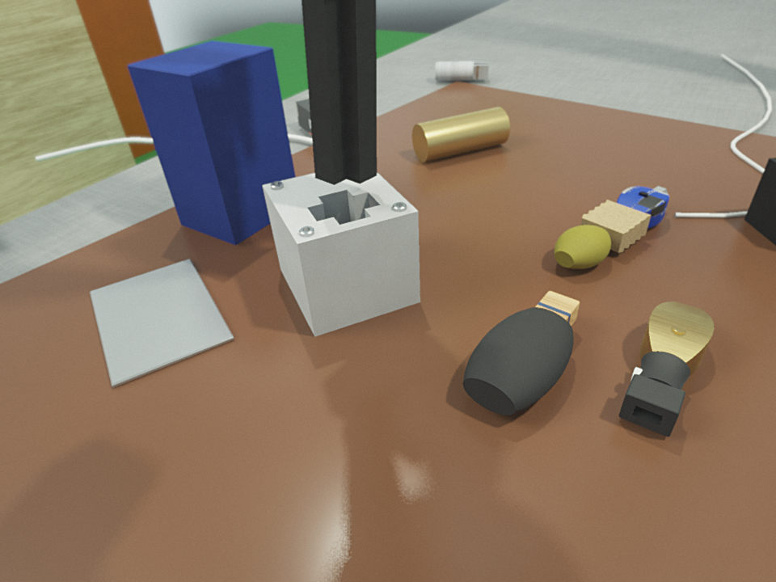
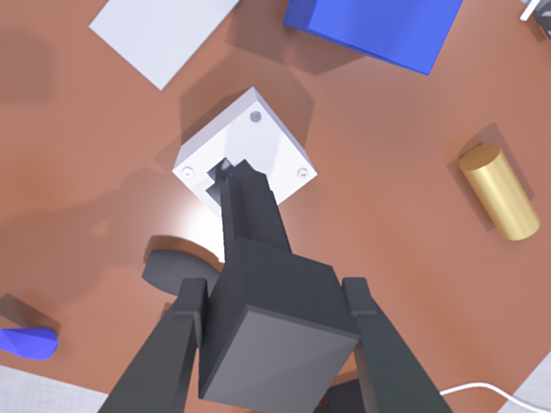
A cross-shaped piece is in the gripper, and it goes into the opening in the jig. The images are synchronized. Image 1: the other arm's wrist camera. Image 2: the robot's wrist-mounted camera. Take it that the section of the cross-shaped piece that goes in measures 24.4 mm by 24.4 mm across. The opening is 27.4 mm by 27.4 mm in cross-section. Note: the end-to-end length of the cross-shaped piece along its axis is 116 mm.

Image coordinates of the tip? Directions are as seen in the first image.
[345, 172]
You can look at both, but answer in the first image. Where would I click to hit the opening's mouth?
[343, 206]
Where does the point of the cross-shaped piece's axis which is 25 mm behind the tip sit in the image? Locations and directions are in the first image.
[343, 109]
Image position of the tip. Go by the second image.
[246, 191]
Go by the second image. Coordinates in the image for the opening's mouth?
[232, 183]
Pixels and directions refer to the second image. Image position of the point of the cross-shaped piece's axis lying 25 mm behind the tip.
[251, 214]
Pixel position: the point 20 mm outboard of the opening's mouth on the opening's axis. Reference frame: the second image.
[233, 198]
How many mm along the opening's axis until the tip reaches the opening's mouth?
11.9 mm
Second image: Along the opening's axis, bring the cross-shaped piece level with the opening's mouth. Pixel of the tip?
[246, 183]
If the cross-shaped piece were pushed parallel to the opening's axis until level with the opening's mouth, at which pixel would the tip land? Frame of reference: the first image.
[348, 198]
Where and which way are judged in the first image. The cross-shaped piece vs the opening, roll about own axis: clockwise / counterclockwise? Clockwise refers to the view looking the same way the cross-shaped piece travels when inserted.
Counterclockwise
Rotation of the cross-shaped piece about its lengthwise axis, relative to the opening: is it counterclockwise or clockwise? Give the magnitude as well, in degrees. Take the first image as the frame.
27 degrees counterclockwise
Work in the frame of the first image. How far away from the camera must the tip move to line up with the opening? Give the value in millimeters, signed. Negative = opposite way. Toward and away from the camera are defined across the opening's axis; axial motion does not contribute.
-6.4
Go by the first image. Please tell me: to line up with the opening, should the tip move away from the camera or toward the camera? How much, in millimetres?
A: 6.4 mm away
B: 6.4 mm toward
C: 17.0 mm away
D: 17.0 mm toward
B
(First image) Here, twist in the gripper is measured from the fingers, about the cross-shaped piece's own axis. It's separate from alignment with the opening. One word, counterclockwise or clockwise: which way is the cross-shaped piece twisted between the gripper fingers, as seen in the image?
clockwise
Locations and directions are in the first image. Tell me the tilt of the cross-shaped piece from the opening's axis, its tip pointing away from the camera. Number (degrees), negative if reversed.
-1
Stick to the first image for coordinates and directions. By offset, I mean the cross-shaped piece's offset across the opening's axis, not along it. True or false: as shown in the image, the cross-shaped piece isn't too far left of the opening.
True
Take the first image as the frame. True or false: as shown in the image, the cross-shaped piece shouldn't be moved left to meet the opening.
False
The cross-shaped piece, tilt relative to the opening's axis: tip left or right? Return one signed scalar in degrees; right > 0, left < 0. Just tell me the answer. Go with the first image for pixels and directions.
-4
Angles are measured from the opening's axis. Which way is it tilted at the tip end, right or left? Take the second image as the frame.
left
